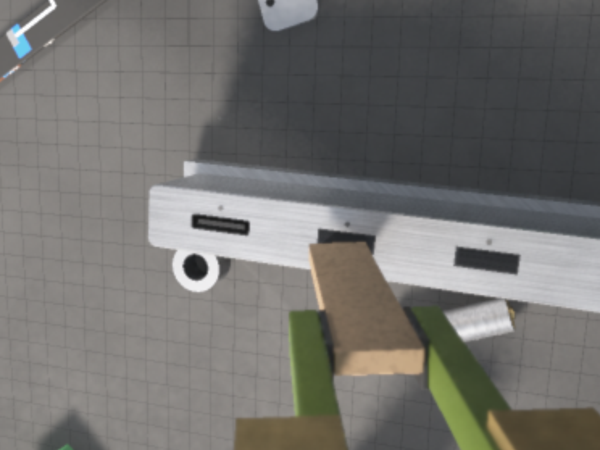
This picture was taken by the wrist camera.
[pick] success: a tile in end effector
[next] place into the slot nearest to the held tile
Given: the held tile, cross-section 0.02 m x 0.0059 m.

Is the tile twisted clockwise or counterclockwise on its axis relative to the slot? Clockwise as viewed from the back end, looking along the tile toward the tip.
Counterclockwise
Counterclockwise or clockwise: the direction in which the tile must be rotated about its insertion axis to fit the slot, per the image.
clockwise
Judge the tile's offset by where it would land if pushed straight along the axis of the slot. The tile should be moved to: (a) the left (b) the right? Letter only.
b
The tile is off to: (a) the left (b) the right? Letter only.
a
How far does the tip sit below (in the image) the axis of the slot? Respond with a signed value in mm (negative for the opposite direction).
2.4
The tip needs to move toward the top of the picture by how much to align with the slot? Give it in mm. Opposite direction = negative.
2.4
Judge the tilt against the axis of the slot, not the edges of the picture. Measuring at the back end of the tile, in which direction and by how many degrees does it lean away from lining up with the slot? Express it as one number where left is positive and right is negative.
-19°
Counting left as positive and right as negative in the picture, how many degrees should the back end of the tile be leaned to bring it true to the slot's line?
19°
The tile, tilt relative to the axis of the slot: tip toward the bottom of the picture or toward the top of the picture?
Up
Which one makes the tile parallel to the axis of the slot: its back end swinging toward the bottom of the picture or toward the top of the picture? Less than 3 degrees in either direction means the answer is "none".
none
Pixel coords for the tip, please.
(336, 250)
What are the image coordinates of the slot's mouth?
(345, 241)
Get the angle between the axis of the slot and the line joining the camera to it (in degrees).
17 degrees
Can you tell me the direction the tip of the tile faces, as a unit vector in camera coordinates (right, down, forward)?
[0.00, -0.26, 0.97]
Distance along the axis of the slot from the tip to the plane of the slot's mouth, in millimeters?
5.7 mm
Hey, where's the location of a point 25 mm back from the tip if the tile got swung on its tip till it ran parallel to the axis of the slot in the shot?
(318, 266)
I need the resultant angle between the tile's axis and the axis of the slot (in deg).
19 degrees
